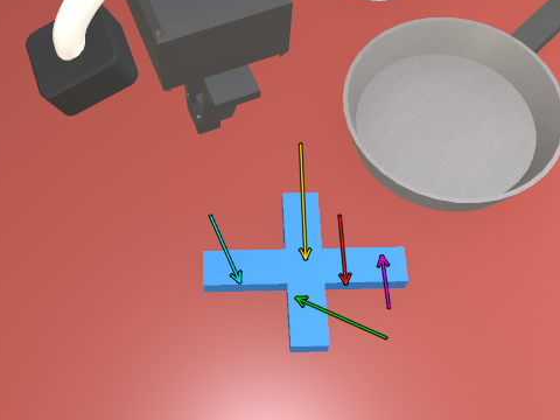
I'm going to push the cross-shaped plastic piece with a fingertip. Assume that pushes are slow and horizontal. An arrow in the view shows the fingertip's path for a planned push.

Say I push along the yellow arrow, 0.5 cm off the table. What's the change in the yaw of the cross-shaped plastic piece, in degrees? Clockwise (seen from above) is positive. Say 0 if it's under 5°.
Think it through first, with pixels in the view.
The push goes from (300, 144) to (305, 258).
In the view, it goes mostly down.
The center of mass is at (304, 269).
The push's line passes through the center of mass.
Pushing down, through the center of mass, slides it with almost no turn.
Answer: 0
